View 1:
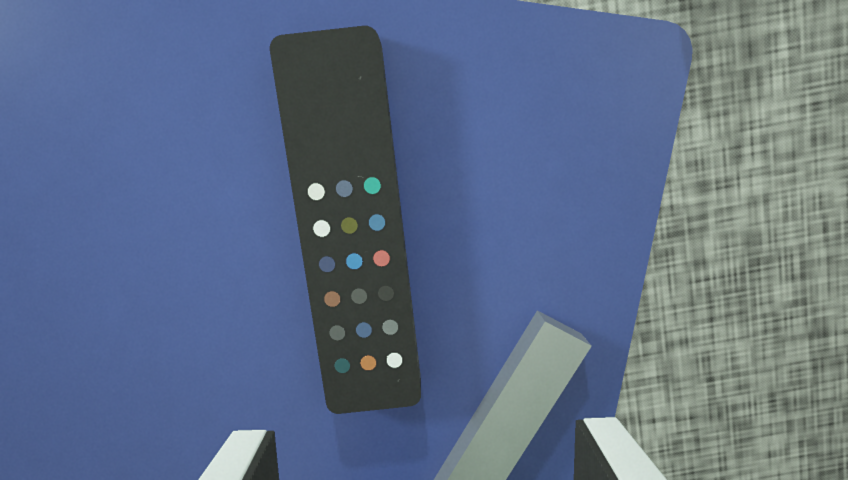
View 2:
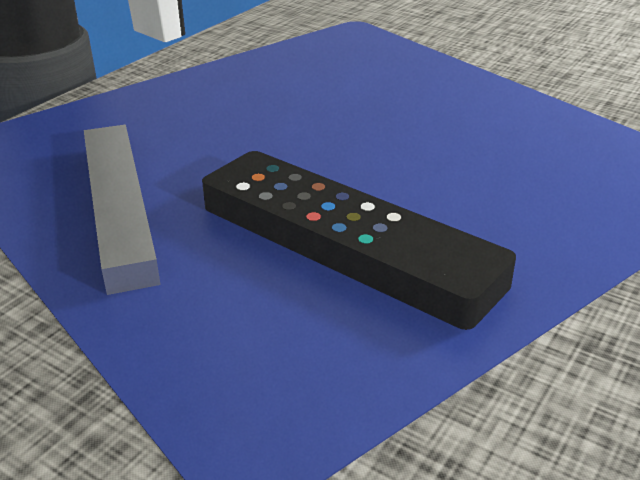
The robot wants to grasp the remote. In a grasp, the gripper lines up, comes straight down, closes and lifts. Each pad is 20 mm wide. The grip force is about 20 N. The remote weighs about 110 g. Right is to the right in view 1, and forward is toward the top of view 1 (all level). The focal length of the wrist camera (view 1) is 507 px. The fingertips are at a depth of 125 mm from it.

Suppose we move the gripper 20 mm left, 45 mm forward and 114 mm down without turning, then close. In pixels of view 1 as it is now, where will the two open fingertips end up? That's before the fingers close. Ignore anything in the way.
(295, 217) and (457, 211)

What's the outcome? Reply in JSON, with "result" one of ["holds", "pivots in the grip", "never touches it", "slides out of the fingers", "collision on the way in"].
{"result": "holds"}
